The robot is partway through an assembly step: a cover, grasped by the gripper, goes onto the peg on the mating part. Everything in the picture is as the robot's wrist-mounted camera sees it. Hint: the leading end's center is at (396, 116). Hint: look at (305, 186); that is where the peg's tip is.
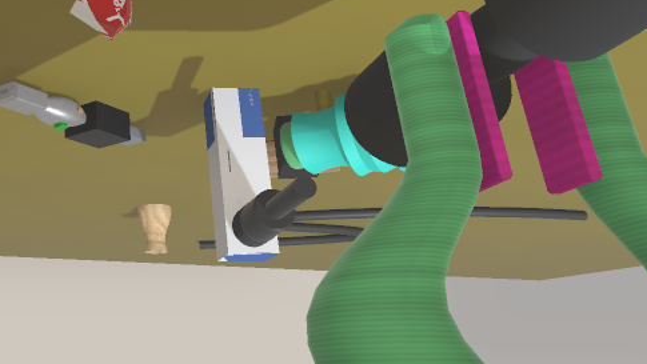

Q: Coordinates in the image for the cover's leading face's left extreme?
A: (344, 115)

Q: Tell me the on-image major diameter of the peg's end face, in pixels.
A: 24

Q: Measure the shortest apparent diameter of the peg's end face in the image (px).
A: 21

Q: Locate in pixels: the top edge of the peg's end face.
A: (303, 175)

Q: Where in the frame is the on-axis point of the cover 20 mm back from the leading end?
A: (458, 69)

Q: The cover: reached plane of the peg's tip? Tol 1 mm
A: no

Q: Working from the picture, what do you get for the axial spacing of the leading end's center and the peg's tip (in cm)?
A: 6.98

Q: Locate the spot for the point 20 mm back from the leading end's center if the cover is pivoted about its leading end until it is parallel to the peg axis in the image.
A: (458, 69)

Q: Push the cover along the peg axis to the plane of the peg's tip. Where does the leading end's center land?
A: (275, 207)

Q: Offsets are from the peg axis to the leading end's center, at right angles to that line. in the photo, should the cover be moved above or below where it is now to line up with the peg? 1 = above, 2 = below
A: 1

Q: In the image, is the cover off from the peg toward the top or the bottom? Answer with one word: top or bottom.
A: bottom
